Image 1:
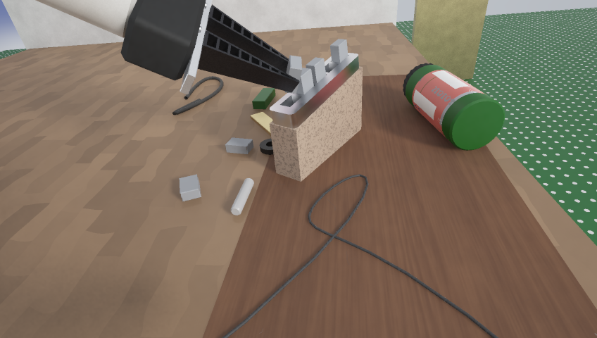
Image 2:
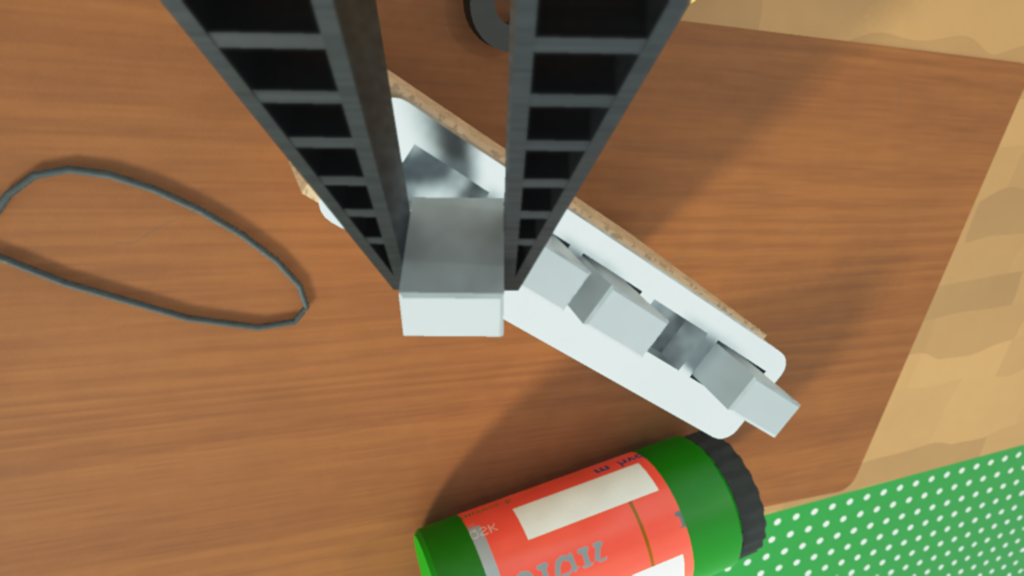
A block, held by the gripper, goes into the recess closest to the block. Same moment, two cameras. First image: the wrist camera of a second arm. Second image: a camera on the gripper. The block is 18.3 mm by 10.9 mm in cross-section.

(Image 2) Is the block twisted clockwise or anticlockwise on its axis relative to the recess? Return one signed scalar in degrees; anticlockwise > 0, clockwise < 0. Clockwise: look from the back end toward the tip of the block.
37.1
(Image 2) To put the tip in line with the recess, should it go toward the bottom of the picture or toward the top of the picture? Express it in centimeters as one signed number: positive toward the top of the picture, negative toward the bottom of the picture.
0.19
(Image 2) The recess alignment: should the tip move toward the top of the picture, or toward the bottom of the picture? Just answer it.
Up
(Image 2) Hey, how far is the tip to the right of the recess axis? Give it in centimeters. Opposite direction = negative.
0.24
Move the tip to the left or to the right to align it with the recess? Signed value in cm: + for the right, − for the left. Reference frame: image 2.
-0.24
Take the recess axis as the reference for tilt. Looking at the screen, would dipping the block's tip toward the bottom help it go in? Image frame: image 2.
Yes
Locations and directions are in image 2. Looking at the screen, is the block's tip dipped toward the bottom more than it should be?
No
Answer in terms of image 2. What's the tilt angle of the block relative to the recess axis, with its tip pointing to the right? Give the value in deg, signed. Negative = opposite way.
12.8
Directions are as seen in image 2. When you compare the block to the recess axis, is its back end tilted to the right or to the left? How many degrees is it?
12.8° left
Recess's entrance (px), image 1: (290, 100)
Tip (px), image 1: (290, 87)
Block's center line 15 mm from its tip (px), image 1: (293, 74)
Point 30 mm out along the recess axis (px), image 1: (284, 72)
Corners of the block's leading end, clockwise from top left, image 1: (285, 80), (294, 82), (295, 93), (285, 92)
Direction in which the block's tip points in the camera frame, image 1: [-0.20, 0.58, 0.79]
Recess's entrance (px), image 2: (437, 192)
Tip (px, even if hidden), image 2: (458, 216)
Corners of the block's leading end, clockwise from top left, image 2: (416, 197), (499, 198), (499, 235), (419, 234)
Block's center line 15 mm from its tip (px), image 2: (455, 264)
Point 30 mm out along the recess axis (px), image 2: (462, 233)
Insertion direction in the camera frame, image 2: [-0.24, -0.37, 0.90]
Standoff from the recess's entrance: 1.32 cm
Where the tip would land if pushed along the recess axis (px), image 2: (447, 200)
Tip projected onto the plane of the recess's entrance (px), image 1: (292, 99)
